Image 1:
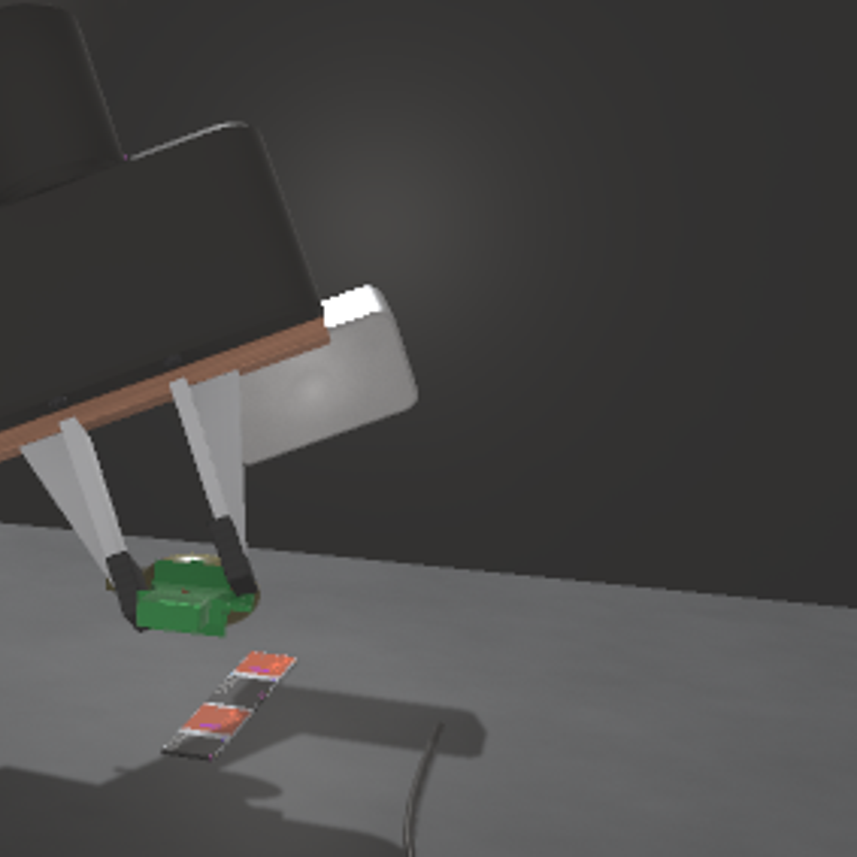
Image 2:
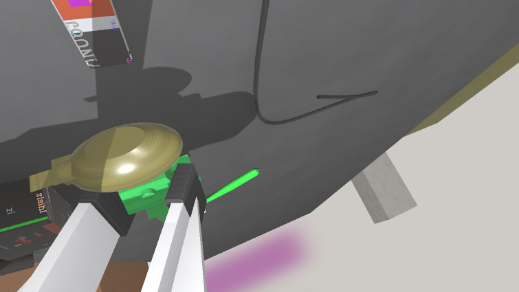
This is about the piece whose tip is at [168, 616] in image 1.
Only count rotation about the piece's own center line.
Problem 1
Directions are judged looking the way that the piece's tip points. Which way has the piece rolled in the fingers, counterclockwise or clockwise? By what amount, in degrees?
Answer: Counterclockwise, 25.0°
